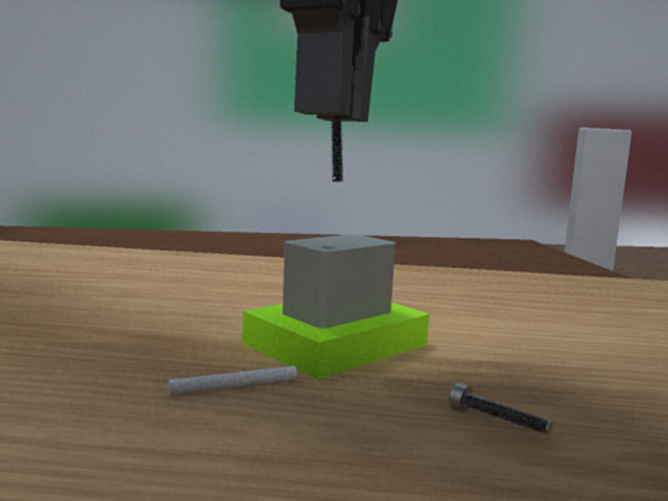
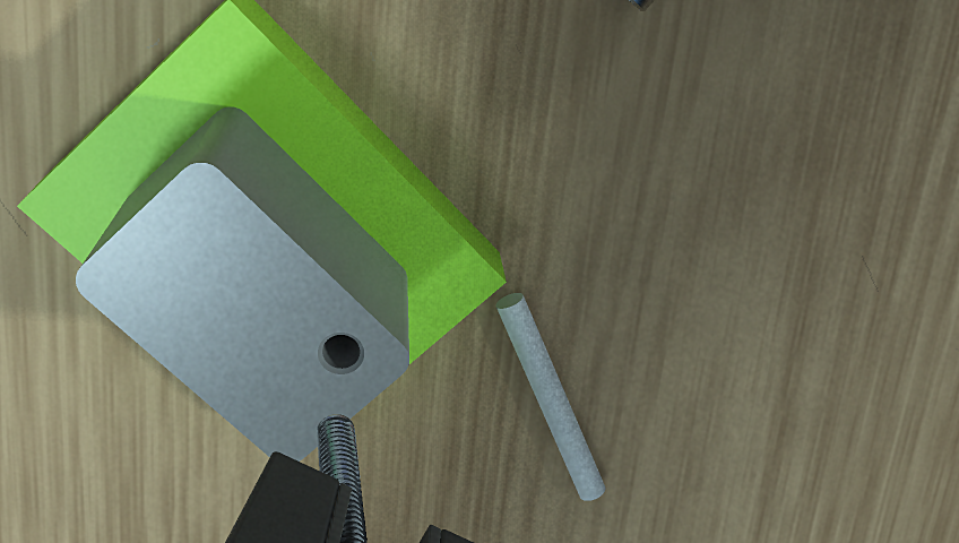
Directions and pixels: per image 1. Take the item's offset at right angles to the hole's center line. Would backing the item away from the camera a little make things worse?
No
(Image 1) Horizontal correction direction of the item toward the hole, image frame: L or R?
L
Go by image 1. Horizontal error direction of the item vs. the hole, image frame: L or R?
R
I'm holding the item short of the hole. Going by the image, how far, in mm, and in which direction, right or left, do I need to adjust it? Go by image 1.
3 mm, left
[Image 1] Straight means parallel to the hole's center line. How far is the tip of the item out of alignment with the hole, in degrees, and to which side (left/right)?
4 degrees, right
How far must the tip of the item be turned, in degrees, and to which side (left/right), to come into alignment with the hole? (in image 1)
4 degrees, left
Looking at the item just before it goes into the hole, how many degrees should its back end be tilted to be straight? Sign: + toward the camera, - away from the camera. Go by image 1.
-5°
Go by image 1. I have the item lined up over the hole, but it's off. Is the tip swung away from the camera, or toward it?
Away from the camera.
